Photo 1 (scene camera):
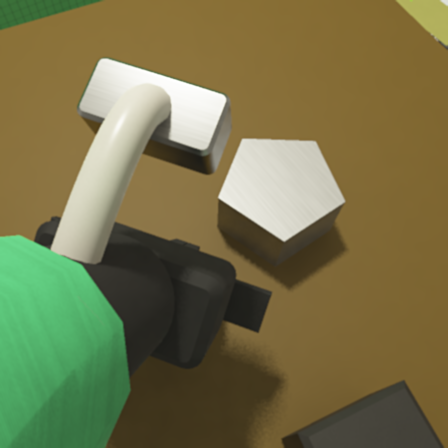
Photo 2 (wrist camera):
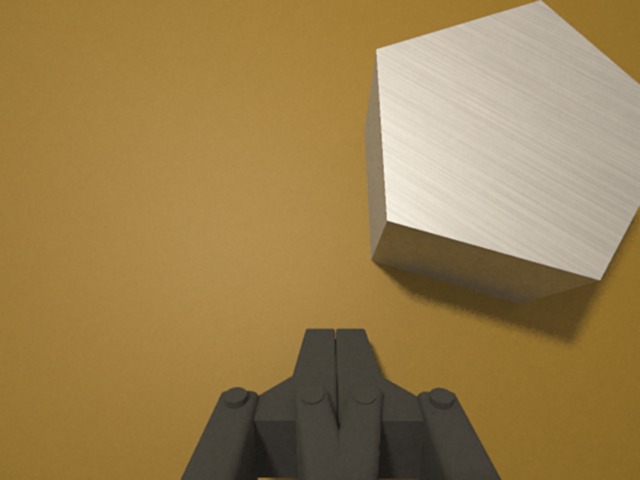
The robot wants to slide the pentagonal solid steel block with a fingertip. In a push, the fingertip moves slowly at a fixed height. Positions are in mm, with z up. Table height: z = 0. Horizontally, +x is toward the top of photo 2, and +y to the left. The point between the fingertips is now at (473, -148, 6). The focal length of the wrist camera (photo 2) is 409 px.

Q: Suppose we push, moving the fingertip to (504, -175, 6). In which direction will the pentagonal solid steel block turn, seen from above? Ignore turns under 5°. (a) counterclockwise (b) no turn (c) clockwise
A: b

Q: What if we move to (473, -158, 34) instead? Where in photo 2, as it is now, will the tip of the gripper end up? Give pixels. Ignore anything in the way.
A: (381, 348)

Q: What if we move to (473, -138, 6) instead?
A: (299, 351)

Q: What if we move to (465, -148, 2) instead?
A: (335, 383)
